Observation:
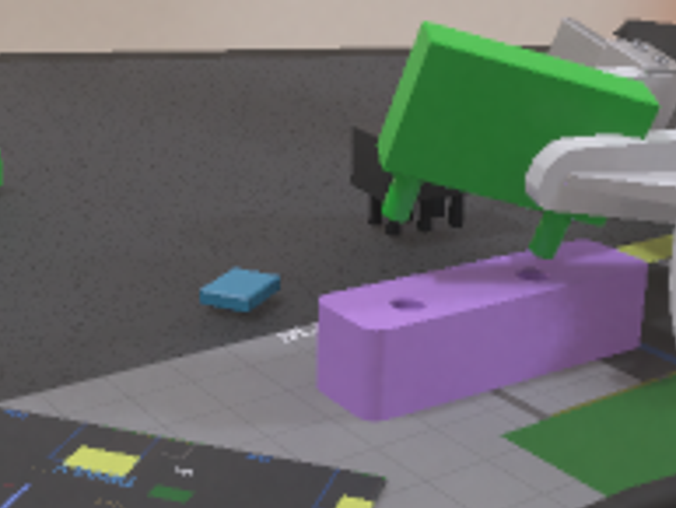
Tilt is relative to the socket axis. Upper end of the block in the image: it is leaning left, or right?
right
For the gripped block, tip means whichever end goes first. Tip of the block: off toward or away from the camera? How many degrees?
Away, 8°
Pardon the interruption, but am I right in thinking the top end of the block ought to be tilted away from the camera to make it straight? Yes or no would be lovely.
Yes
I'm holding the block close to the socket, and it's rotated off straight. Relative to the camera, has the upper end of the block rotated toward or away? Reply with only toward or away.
toward
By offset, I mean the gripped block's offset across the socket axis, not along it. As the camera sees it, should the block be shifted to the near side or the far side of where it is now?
the near side
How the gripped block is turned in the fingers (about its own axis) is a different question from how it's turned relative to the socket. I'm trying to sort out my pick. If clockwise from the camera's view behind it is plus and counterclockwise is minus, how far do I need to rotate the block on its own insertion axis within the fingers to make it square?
-28°
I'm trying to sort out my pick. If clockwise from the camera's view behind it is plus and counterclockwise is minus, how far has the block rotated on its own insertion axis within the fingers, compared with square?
28°
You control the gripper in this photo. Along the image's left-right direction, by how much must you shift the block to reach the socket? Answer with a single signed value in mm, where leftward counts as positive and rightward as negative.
-1.9 mm
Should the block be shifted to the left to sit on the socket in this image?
No
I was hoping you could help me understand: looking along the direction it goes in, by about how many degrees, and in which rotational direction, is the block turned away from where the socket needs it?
28° clockwise
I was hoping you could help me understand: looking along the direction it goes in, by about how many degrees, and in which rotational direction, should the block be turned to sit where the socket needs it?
28° counterclockwise
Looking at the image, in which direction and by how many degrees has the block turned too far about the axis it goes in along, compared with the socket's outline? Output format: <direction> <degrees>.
clockwise 28
